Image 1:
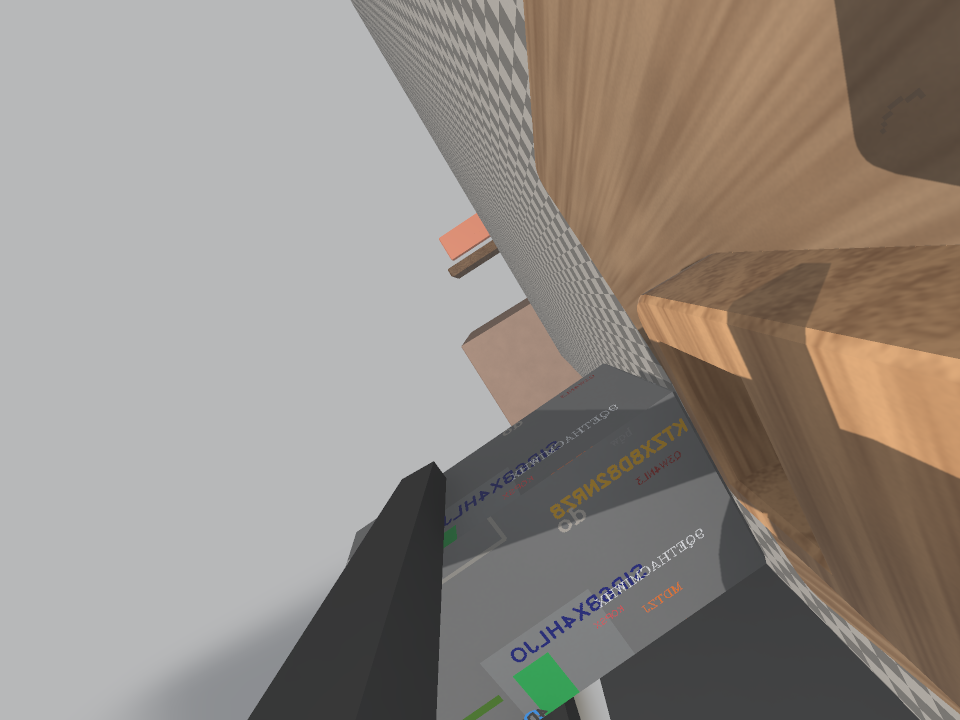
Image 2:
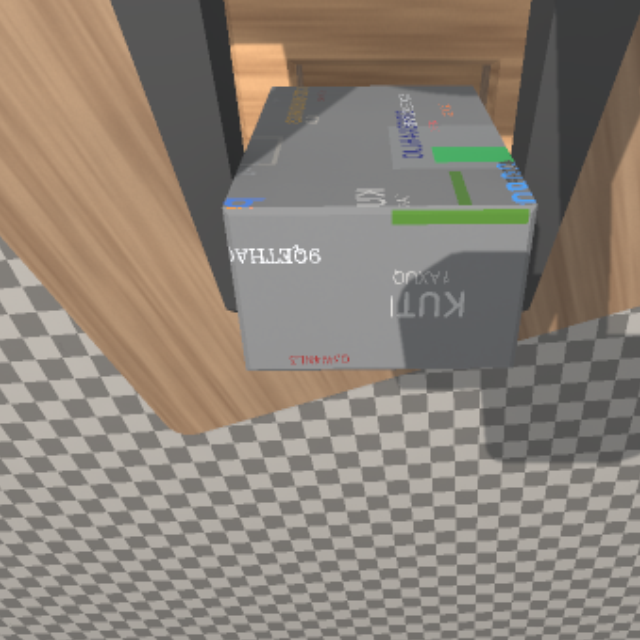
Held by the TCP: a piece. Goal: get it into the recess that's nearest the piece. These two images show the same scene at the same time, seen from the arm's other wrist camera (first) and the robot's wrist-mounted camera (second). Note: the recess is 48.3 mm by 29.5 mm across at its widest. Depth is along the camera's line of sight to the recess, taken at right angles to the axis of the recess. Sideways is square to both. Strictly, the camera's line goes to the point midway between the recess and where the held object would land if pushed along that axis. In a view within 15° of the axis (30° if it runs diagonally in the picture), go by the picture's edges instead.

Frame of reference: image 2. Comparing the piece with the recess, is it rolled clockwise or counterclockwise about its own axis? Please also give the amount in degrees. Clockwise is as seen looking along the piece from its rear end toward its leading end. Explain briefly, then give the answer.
Across its leading end, its midline runs from [281, 150] to [463, 149]
Matched to the recess, that would run from [281, 150] to [463, 149]
So it's rolled about 0°
So: 0°
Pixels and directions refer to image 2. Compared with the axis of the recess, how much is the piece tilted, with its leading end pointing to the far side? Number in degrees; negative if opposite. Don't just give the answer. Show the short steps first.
If it were straight, the piece would be seen about 24° from end-on
It's seen about 16° from end-on
Its rear end leans 24 - 16 = 8° to the near side, so its leading end points to the far side
So: 8
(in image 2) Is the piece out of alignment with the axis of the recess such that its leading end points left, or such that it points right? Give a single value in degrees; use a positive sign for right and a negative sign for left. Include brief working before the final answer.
Leading end at [372, 149]
50 mm back along its center line: [376, 225]
If it were straight, that would be at [371, 261]
The difference has a component of 5.8 px right
At about 4.98 px/mm, that's 5.8 / 4.98 = 1.2 mm
Its rear end leans asin(1.2 / 50) = 1° that way, so its leading end points left
So: -1
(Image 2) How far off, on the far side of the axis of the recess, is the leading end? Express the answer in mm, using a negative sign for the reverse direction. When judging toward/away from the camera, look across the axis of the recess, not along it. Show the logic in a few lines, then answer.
Image 2: leading end at [372, 149], recess at [392, 129]
Image 1: leading end at [680, 451], recess at [733, 443]
Let g be the gap along the axis, d the offset away from image 2's camera, and s the offset to the right in image 2
s ≈ -5.2 mm
In image 2 it looks 4.2 mm out along the axis: 0.39 g + 0.92 d + 0.03 s = 4.2
In image 1 it looks 10.6 mm out along the axis: 0.96 g + 0.21 d + 0.17 s = 10.6
Solving: g = 12.0 mm, d = -0.4 mm
So: -0.4
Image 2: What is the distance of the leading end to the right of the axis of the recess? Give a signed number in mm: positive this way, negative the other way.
-5.2
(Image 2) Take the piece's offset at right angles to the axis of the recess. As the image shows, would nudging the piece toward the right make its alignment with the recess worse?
No
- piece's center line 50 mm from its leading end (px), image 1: [509, 568]
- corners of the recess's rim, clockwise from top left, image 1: [662, 347], [737, 382], [821, 561], [731, 482]
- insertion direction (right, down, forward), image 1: [0.85, -0.51, -0.14]
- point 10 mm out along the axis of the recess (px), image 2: [393, 147]
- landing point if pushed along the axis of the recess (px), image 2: [372, 128]
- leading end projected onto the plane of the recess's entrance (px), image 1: [726, 427]
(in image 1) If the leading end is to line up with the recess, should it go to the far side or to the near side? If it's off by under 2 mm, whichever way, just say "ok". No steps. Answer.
far side
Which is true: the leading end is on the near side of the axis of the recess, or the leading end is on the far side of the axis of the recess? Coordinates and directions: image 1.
near side
